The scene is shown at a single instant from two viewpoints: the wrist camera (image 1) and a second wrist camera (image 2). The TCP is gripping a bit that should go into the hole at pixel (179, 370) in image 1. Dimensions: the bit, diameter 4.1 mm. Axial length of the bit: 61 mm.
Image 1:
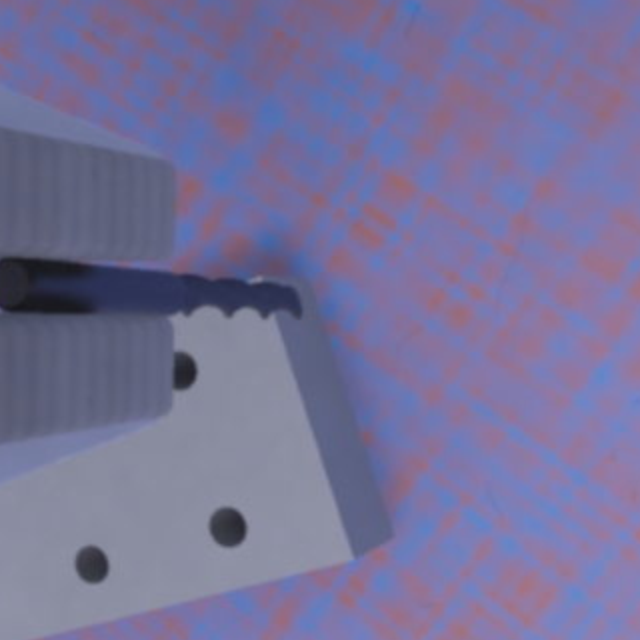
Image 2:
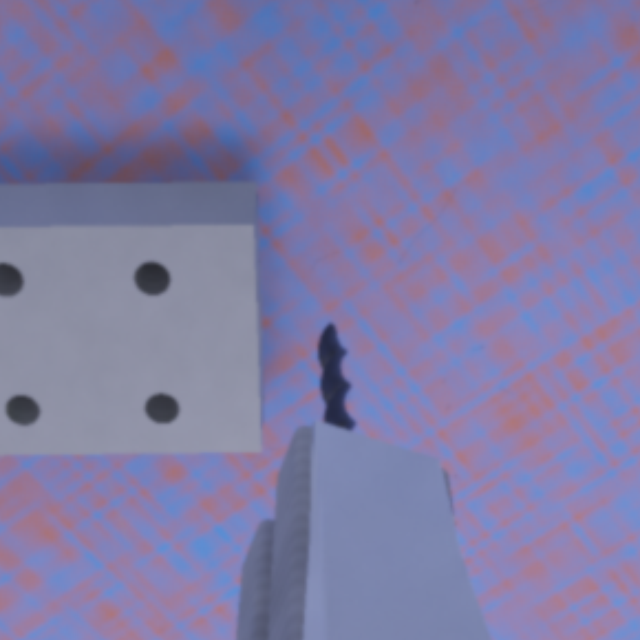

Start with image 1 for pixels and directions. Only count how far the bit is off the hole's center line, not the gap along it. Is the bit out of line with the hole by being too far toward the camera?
Yes

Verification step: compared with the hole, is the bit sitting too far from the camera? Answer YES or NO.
NO

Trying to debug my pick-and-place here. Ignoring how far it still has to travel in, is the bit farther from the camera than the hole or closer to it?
Closer

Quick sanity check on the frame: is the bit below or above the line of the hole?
Above

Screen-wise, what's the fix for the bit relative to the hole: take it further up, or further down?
Take it further down on the screen.
